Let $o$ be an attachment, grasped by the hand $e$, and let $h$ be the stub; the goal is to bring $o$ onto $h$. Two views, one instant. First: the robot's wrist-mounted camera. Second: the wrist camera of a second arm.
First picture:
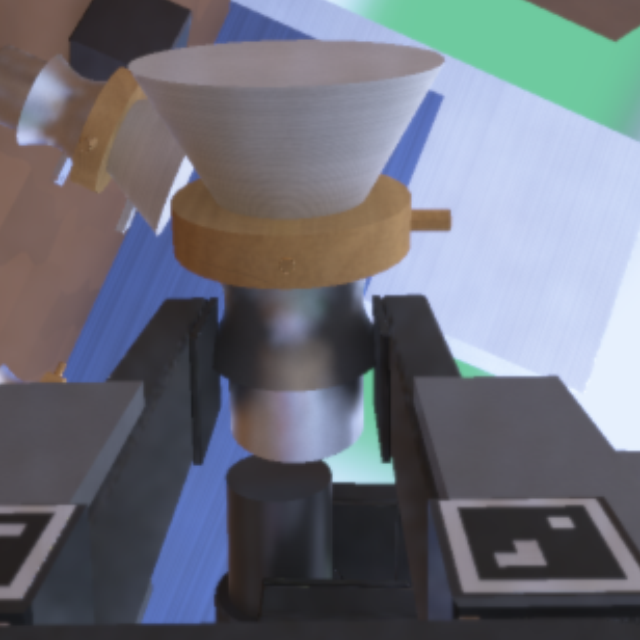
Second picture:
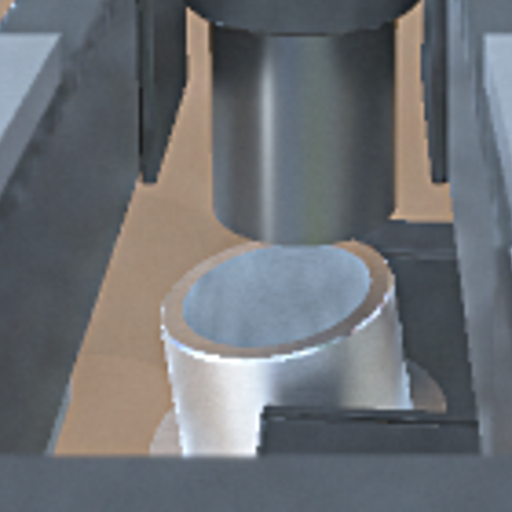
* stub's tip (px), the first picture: (279, 474)
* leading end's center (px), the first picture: (297, 424)
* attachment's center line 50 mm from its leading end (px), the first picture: (291, 198)
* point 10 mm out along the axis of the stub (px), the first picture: (278, 429)
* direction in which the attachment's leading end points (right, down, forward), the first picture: [0.02, 0.96, 0.29]
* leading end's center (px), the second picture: (276, 292)
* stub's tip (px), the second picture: (304, 201)
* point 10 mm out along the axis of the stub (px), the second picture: (305, 277)
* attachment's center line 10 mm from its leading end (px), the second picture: (288, 367)
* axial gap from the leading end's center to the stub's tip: 9.7 mm
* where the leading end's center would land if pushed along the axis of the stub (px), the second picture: (275, 216)
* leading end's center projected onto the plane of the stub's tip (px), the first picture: (298, 467)
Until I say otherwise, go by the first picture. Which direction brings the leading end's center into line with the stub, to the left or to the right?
left
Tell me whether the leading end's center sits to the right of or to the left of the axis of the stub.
right
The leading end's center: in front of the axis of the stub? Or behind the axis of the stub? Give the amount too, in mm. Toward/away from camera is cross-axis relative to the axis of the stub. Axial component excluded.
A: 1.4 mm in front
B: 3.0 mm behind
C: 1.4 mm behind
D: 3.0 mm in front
B
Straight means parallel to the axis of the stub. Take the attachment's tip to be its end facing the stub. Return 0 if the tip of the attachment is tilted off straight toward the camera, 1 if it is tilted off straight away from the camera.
1
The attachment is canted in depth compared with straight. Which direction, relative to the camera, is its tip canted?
Away from the camera
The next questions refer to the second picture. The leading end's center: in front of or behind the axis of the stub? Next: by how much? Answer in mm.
in front, 3.7 mm
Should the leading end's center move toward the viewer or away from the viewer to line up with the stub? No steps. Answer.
away
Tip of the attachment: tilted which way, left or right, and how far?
8° to the left
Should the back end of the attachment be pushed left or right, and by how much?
Left, 8°
